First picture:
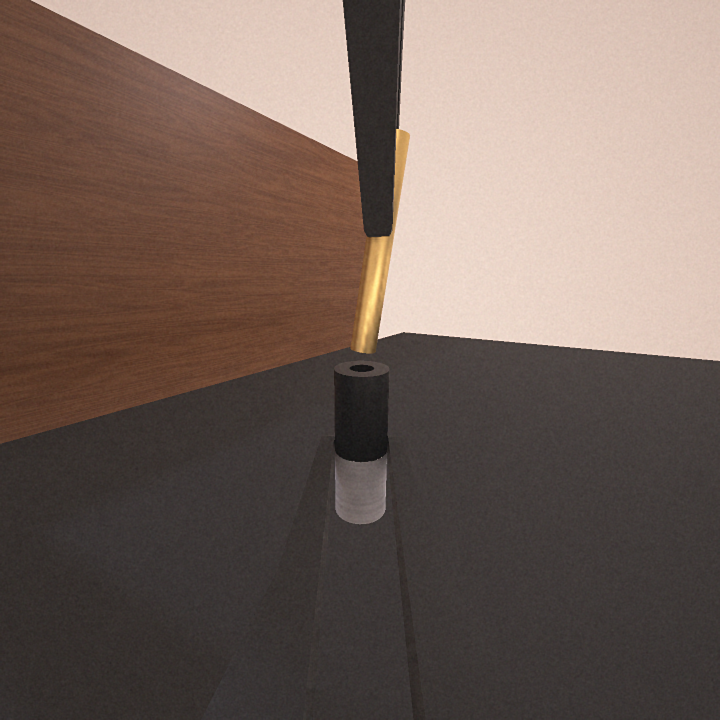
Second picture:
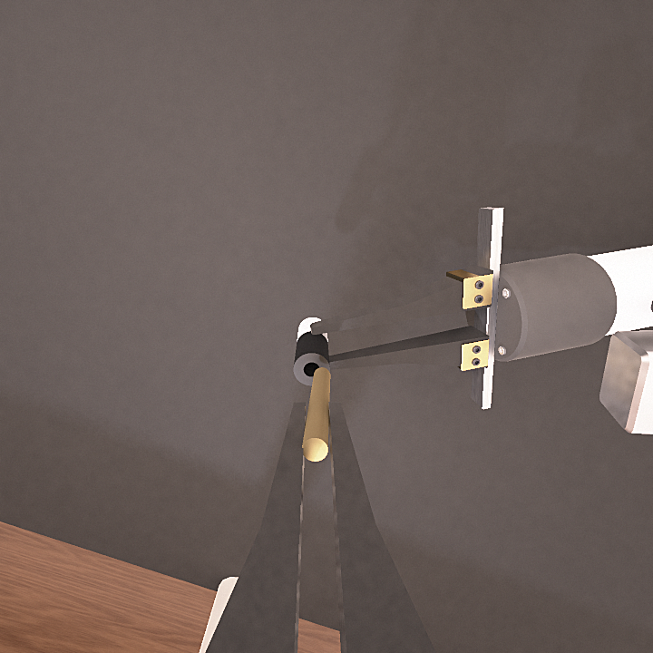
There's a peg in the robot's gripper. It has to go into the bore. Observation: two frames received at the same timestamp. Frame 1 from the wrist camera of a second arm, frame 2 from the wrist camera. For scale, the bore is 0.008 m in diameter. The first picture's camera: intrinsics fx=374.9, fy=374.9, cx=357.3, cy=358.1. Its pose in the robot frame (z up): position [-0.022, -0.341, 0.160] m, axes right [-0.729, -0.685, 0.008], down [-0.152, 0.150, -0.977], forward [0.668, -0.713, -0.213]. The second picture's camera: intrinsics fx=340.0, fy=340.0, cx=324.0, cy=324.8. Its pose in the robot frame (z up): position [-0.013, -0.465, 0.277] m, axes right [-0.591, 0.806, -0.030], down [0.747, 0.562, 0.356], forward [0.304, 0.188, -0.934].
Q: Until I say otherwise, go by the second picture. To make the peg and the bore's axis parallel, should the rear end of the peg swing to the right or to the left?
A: right
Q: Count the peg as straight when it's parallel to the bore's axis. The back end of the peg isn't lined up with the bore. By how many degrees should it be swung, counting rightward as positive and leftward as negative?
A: +3°
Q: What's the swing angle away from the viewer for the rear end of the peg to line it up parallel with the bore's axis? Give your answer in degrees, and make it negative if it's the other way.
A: 8
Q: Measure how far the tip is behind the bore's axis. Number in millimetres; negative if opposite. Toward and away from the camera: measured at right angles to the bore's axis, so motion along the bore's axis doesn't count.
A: -0.9
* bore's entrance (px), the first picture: [361, 368]
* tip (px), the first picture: [363, 350]
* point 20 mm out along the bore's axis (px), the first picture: [362, 305]
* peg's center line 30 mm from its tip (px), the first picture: [378, 247]
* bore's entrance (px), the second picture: [311, 369]
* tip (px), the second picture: [322, 375]
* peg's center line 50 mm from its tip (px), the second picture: [316, 433]
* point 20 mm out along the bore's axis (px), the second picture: [311, 391]
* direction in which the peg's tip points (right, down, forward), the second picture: [0.03, -0.22, 0.97]
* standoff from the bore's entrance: 7.2 mm
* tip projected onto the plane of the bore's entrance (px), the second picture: [321, 368]
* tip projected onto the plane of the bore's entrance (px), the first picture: [362, 372]
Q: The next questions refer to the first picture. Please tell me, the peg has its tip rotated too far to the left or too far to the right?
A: Too far to the left.
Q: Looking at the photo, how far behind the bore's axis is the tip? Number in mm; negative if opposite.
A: -4.9
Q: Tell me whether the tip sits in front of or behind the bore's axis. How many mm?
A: in front, 4.9 mm
